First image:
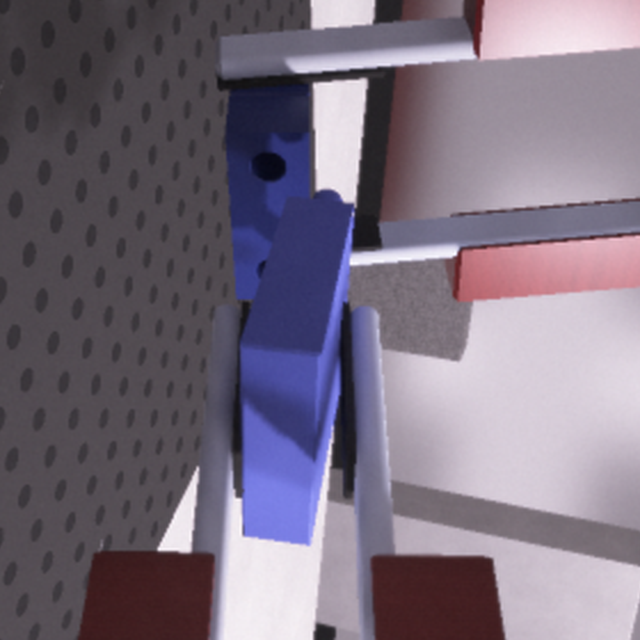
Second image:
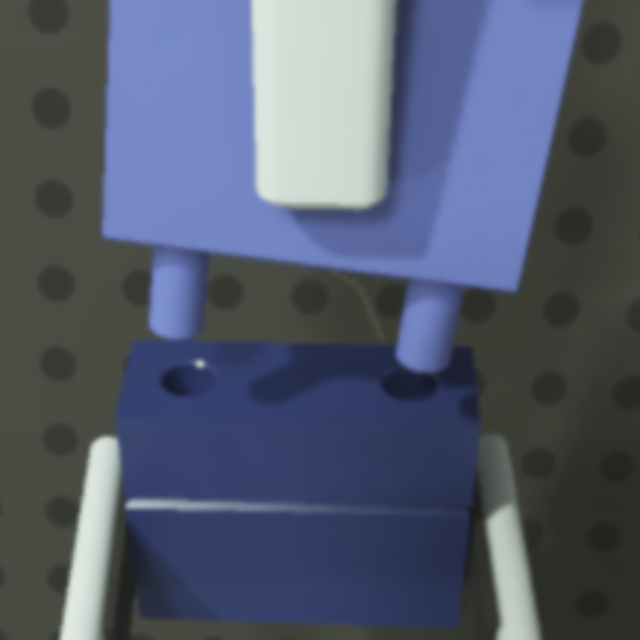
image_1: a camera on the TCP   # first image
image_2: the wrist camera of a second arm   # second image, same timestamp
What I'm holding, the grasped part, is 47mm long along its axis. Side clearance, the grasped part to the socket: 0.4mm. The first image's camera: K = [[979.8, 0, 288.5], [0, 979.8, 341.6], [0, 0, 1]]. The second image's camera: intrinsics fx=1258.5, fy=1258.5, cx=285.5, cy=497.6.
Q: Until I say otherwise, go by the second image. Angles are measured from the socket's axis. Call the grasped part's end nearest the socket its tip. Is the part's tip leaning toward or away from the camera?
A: It's leaning toward the camera.
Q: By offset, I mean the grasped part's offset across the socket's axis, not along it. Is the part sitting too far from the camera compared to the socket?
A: No
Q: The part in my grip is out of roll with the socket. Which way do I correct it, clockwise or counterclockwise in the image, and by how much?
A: Counterclockwise, by 2°.
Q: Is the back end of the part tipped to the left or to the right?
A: right
